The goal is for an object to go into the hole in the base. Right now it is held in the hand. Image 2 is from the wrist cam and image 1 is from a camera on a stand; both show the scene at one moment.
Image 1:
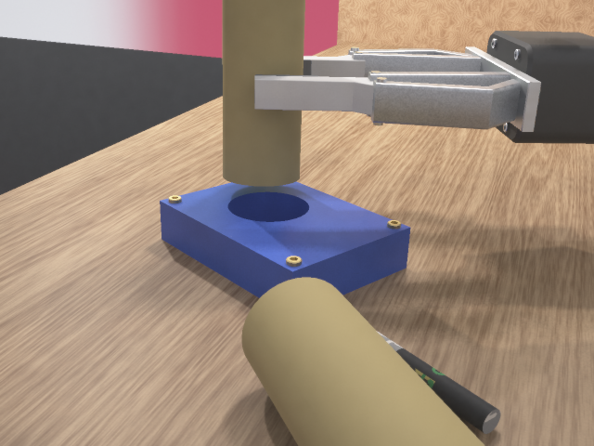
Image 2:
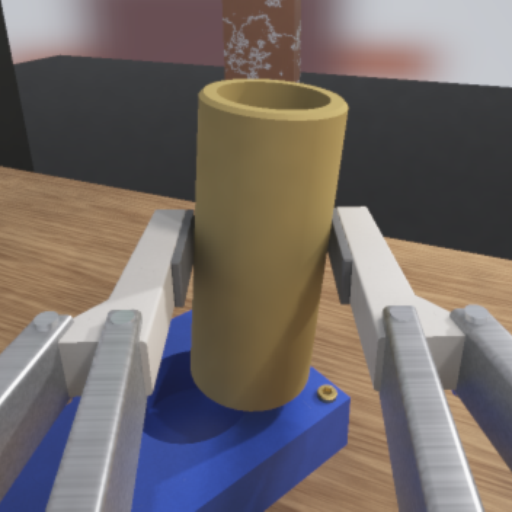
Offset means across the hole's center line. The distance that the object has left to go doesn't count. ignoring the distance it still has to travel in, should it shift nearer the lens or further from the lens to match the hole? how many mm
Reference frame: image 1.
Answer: nearer the lens, 19.7 mm
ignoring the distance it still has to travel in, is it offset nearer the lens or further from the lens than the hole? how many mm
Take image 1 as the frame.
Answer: further from the lens, 19.7 mm
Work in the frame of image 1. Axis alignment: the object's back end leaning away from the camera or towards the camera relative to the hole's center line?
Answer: Away
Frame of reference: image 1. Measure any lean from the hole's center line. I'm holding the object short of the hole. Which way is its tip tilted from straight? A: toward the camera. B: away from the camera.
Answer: A
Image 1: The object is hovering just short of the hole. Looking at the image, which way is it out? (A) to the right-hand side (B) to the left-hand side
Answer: B
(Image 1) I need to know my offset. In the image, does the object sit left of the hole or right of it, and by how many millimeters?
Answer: Left of it, 3.9 mm
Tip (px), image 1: (261, 176)
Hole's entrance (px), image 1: (268, 206)
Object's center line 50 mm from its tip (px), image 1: (262, 78)
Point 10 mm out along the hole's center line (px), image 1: (268, 187)
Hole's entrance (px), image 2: (191, 392)
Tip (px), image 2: (250, 363)
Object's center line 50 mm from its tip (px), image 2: (261, 232)
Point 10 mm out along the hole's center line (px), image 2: (189, 368)
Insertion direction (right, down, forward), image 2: [0.01, 0.93, 0.38]
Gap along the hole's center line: 8.7 mm
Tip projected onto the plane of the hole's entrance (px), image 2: (250, 383)
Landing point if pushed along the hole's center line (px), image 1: (261, 192)
